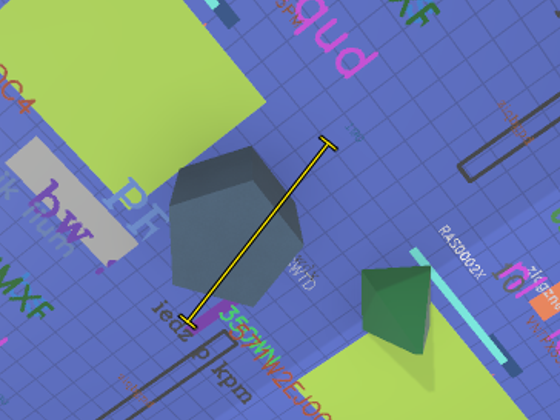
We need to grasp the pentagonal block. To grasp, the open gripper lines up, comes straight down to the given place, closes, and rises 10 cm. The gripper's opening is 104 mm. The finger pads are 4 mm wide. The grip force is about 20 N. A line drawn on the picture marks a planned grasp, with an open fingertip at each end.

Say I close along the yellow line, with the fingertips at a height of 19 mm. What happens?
It's held firmly, and lifts cleanly.
